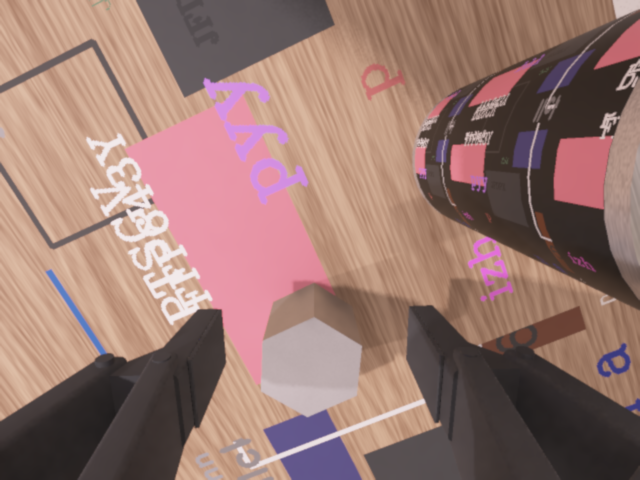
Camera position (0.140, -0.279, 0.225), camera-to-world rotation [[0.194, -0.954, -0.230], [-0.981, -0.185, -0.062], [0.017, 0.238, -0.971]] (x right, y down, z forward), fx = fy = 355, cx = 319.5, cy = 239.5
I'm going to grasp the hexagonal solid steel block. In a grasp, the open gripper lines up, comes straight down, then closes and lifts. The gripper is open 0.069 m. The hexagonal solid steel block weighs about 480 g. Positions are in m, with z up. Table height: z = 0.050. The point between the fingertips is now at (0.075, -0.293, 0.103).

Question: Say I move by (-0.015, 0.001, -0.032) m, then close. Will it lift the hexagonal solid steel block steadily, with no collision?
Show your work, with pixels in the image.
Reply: Open fingertips: (235, 329) and (380, 327)
Their height above the table: 0.021 m
Way in: clear.
The fingers overlap it by 0.019 m from their tips.
Width at the pads: 0.042 m
Once gripped, the pads press on it head-on.
Weight: about 480 g
Center of mass: (311, 344), 0.010 m horizontally from the middle of where it's gripped
The pads can hold that.
Answer: Yes.
